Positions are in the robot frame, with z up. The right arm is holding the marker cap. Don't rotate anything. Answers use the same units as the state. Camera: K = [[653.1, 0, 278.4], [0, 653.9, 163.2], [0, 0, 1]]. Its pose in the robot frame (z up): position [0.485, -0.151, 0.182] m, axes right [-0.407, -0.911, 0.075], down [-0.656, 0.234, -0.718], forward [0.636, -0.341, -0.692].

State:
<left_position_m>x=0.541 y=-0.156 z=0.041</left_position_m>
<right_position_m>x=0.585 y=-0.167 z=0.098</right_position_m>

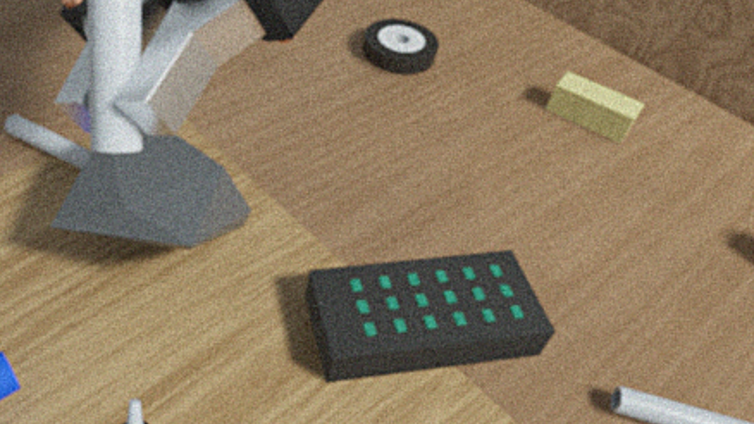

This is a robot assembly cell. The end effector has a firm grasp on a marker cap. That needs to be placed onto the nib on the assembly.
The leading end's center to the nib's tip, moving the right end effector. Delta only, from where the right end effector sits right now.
x=-0.032 y=0.008 z=-0.038
